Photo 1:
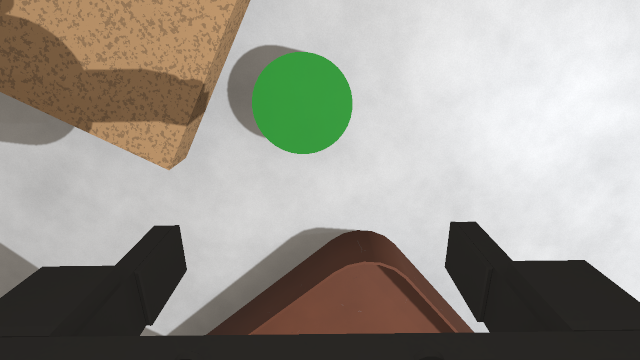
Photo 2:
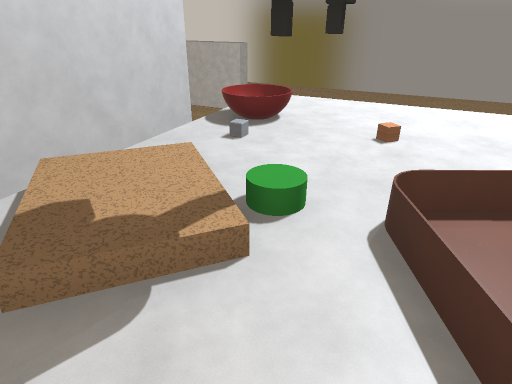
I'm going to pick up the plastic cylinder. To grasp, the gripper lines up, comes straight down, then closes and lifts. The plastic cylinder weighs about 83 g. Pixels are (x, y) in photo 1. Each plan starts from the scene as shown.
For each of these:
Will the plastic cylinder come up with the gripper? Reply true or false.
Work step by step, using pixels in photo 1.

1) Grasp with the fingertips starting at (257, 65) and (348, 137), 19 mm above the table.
Way in: clear.
The fingers overlap it by 11 mm from their tips.
Width at the pads: 62 mm
Once gripped, the pads press on it head-on.
Weight: about 83 g
Center of mass: (303, 102), 1 mm horizontally from the middle of where it's gripped
The pads can hold that.
Answer: true

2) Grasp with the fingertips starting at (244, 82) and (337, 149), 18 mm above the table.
Way in: clear.
The fingers overlap it by 12 mm from their tips.
Width at the pads: 61 mm
Once gripped, the pads press on it about 5° from head-on.
Weight: about 83 g
Center of mass: (303, 102), 12 mm horizontally from the middle of where it's gripped
The pads can hold that.
Answer: true

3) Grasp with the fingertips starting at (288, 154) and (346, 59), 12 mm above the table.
Way in: clear.
The fingers overlap it by 18 mm from their tips.
Width at the pads: 61 mm
Once gripped, the pads press on it about 5° from head-on.
Weight: about 83 g
Center of mass: (303, 102), 10 mm horizontally from the middle of where it's gripped
The pads can hold that.
Answer: true

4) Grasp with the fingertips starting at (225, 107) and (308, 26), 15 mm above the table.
Way in: clear.
The fingers overlap it by 15 mm from their tips.
They only catch its edge, so the first finger pushes it aside.
Answer: false

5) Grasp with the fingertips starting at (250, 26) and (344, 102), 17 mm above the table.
Way in: a finger hits the plastic cylinder at (338, 114).
Answer: false

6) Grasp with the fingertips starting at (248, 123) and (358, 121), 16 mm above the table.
Way in: clear.
The fingers overlap it by 14 mm from their tips.
Width at the pads: 61 mm
Once gripped, the pads press on it about 10° from head-on.
Weight: about 83 g
Center of mass: (303, 102), 13 mm horizontally from the middle of where it's gripped
The pads can hold that.
Answer: true
